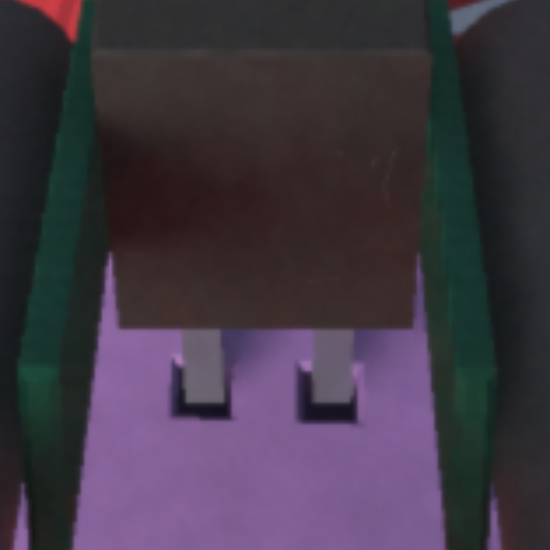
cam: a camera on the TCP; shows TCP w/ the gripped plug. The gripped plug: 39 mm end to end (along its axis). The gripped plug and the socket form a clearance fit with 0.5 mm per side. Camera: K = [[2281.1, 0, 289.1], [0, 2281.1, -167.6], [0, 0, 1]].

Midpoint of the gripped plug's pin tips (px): [268, 385]
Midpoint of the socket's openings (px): [268, 390]
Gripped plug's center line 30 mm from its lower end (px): [263, 94]
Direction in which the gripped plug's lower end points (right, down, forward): [0.00, 0.70, 0.72]
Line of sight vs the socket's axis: 28.5 deg
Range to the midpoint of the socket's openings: 14.9 cm
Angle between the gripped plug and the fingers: 68.8 deg
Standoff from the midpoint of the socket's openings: 0 mm
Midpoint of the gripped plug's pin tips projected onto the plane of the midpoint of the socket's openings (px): [268, 389]
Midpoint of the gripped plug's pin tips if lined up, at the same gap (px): [268, 386]

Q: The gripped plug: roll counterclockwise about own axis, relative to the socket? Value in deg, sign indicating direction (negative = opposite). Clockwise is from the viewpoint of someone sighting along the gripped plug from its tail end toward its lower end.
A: 0.5

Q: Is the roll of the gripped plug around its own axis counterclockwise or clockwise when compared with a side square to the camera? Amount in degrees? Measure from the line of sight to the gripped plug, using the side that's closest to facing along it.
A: Clockwise, 1.2 deg

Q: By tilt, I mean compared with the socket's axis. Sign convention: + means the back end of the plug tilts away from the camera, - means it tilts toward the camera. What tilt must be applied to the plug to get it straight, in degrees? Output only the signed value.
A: -1.8

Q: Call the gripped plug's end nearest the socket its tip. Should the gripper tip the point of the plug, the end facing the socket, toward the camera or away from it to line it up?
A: Away from it

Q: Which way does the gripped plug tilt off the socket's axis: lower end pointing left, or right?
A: Right
